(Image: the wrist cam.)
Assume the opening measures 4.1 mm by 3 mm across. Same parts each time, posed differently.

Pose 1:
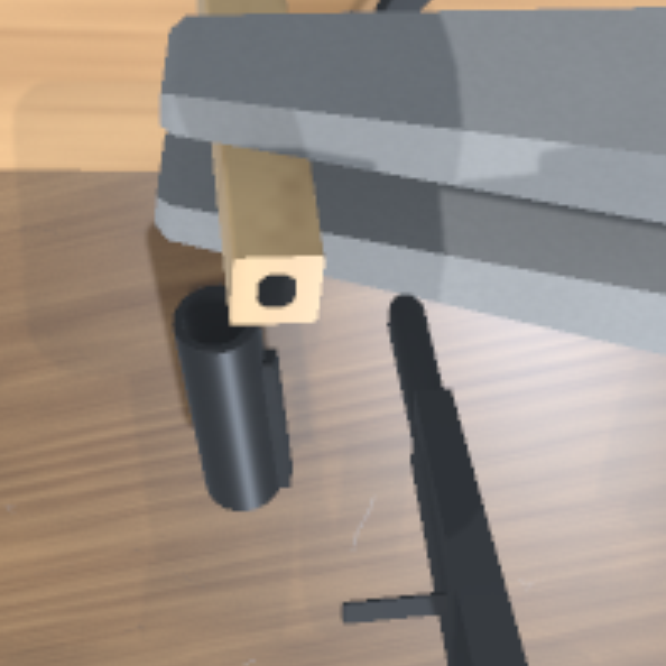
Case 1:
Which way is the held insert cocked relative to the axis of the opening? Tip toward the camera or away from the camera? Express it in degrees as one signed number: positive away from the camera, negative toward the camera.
7
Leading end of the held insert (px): [403, 306]
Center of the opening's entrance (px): [276, 291]
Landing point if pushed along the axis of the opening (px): [397, 275]

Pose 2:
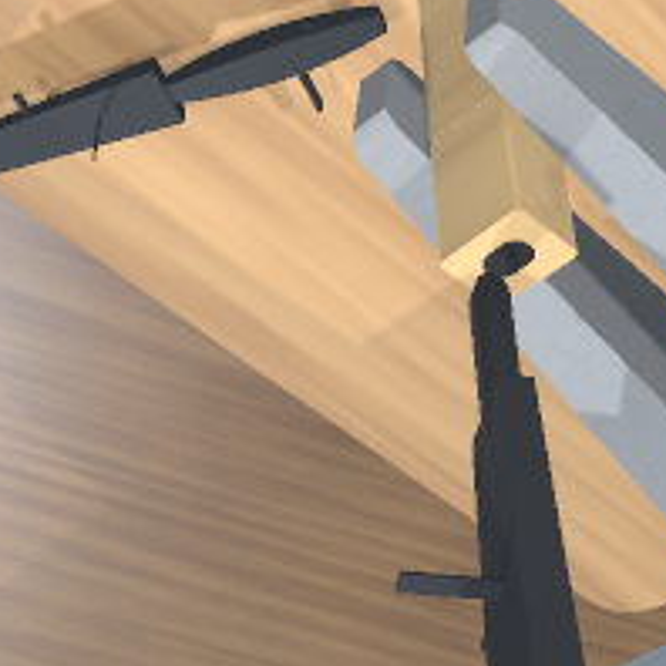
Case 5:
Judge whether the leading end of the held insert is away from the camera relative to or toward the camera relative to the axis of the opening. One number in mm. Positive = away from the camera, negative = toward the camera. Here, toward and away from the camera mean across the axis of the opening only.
1.4
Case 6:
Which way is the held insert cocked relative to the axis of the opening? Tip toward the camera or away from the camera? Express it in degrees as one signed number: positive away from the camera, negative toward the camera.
-1
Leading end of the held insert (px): [487, 284]
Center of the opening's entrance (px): [508, 259]
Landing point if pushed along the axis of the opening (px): [486, 275]

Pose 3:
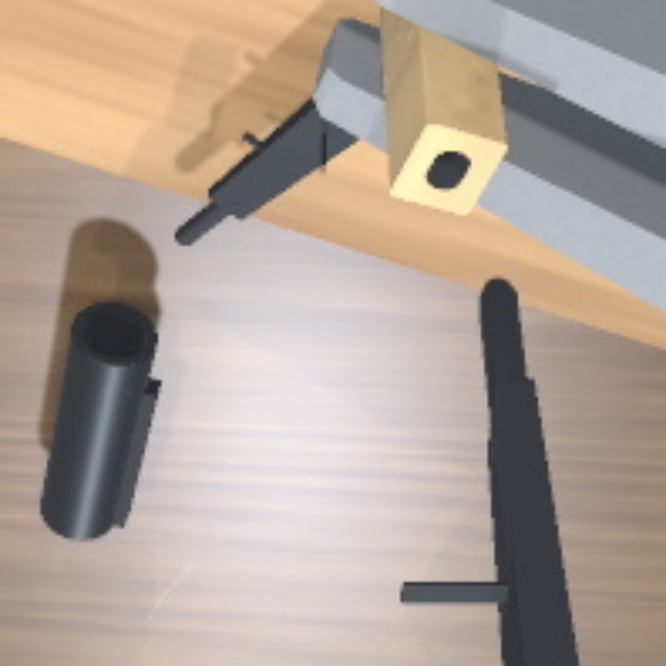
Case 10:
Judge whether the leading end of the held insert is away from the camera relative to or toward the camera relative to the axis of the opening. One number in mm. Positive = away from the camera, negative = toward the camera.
1.6
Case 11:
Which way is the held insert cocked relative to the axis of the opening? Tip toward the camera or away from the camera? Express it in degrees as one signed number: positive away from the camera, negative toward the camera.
0
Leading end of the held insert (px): [496, 289]
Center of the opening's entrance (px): [447, 170]
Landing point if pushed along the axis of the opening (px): [484, 181]

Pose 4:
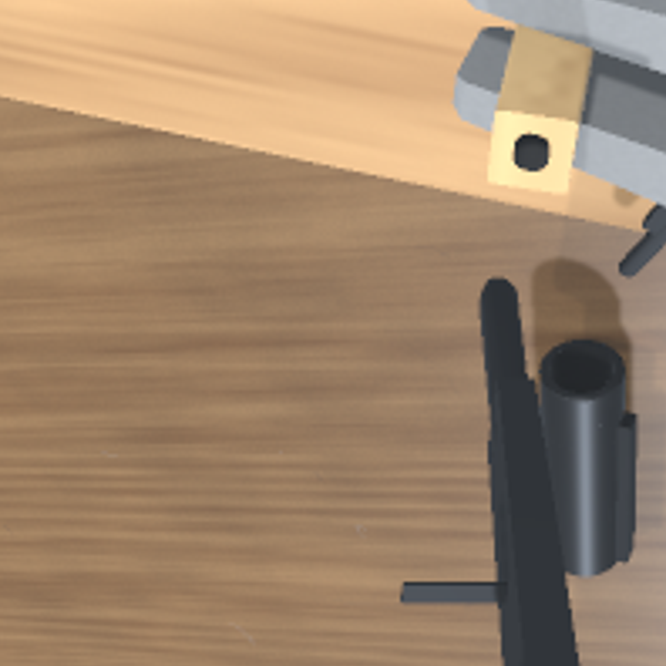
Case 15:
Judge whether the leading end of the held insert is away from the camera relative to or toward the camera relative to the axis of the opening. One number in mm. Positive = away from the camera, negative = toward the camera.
-3.6
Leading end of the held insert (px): [496, 289]
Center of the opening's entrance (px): [531, 152]
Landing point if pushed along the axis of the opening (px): [534, 118]

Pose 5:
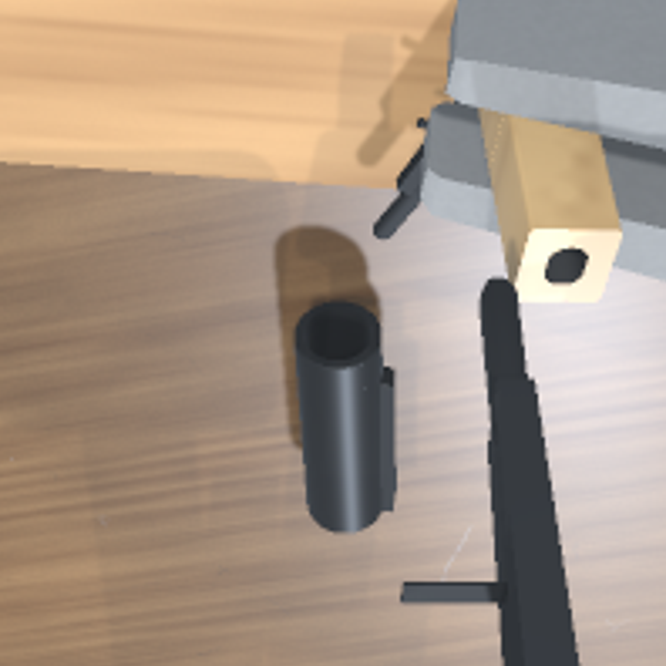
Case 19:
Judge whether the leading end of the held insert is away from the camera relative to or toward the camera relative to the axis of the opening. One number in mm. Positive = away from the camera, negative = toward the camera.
0.8
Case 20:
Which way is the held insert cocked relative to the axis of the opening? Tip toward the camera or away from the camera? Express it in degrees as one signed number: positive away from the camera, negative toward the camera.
4
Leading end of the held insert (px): [496, 289]
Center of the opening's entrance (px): [566, 266]
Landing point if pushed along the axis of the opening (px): [496, 286]

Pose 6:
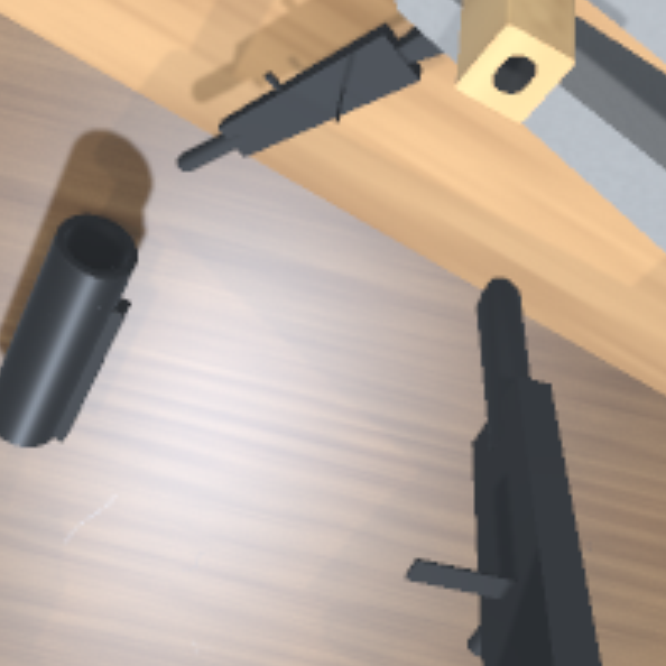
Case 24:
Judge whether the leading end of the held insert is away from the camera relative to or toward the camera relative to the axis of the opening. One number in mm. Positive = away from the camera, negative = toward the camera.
1.0
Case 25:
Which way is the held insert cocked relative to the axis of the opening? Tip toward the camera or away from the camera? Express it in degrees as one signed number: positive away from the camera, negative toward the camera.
-1
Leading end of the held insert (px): [496, 289]
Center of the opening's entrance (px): [514, 74]
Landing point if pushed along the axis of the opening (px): [506, 84]

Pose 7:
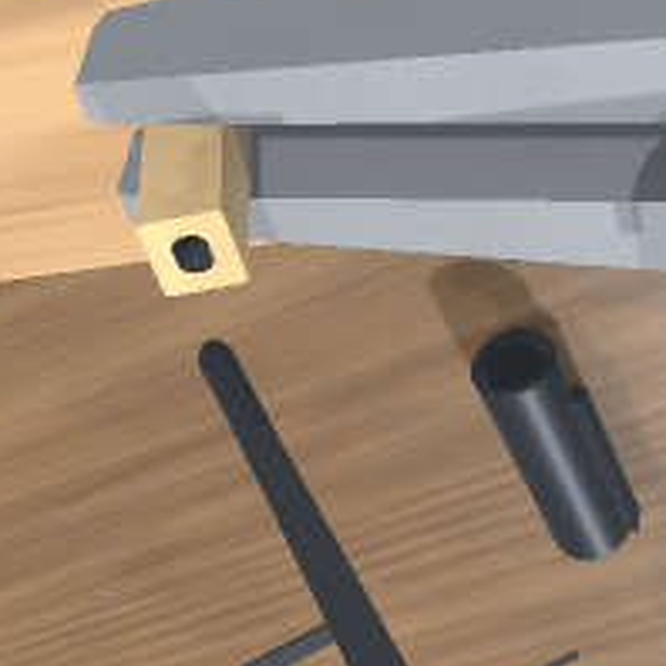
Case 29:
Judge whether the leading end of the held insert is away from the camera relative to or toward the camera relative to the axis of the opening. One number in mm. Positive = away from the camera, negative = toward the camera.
1.9
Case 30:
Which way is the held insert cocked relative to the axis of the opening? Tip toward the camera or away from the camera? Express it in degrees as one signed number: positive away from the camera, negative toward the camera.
6
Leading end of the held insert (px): [212, 352]
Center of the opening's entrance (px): [192, 254]
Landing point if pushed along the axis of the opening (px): [215, 273]
